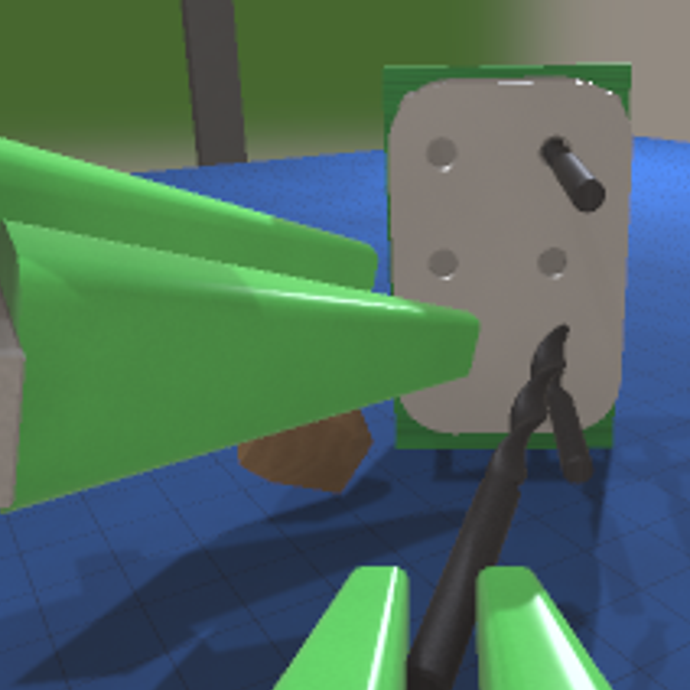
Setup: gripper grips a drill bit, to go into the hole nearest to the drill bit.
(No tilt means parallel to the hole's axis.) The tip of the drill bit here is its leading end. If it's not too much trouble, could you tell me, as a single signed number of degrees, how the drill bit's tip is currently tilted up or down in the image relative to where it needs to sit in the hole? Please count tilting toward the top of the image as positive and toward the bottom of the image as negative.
+13°
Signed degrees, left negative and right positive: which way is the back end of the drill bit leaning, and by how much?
-16°
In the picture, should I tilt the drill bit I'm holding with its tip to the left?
Yes
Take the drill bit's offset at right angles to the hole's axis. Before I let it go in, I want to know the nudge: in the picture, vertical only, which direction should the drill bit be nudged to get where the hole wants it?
Down
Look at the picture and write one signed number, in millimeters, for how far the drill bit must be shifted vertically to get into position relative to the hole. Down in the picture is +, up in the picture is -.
+2 mm
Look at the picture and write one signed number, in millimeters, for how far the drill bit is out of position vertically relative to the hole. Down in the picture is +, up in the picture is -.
-2 mm
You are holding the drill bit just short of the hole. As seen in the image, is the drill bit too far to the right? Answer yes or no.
No
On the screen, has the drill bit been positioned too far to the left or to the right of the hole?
It has been positioned too far to the left.
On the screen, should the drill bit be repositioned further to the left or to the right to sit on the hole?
It should be repositioned further to the right.
